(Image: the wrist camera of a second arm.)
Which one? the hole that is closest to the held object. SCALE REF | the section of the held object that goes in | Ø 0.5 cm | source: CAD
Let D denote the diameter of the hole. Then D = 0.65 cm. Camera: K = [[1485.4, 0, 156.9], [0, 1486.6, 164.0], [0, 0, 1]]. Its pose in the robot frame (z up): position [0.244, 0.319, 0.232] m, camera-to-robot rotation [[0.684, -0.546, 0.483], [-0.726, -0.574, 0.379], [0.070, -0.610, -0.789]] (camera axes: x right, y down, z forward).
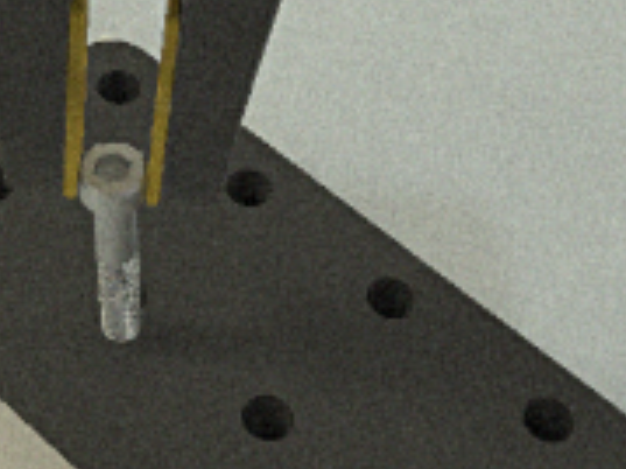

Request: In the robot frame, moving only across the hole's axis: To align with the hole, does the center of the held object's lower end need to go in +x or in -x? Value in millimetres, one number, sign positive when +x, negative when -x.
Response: 4.4
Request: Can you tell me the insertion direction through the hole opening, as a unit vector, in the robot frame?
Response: [0.00, 0.00, -1.00]
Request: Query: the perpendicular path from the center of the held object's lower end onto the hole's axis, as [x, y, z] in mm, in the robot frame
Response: [4.4, 4.0, 0.0]
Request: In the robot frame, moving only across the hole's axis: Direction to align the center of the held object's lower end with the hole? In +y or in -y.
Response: +y
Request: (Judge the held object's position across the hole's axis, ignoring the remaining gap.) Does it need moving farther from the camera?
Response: Yes.
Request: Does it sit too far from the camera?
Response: No.
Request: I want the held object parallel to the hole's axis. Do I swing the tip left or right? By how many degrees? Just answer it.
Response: Left, 5°
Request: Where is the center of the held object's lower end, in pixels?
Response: [121, 325]
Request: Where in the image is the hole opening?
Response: [122, 294]
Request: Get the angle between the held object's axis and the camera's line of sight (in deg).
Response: 32°
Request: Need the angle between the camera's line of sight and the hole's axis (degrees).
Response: 33°
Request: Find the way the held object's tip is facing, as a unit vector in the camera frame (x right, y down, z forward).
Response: [0.01, 0.61, 0.79]
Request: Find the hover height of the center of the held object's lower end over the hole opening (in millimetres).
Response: 2.1 mm
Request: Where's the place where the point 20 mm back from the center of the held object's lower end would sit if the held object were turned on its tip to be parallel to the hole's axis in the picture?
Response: [130, 233]
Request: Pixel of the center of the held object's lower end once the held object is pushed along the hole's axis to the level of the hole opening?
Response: [120, 334]
